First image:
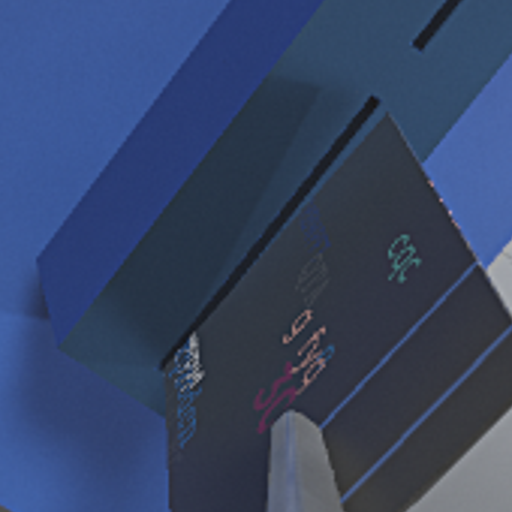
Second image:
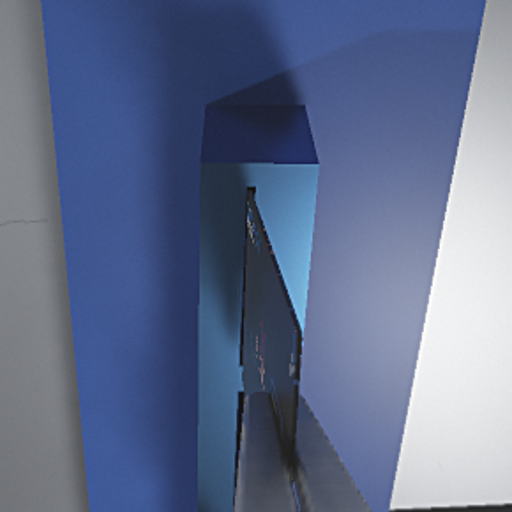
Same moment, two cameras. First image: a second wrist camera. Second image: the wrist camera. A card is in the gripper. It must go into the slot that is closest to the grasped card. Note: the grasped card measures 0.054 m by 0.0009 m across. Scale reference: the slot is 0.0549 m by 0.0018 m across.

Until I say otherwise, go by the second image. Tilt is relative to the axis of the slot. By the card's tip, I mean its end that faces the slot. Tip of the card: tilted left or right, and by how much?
Left by 4°
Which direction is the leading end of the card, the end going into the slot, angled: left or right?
left
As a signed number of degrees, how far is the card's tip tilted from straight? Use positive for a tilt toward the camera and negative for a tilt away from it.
-8°
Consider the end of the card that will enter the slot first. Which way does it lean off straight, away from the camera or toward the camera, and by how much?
Away from the camera, 8°
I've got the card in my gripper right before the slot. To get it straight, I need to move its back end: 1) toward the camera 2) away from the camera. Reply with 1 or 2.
2
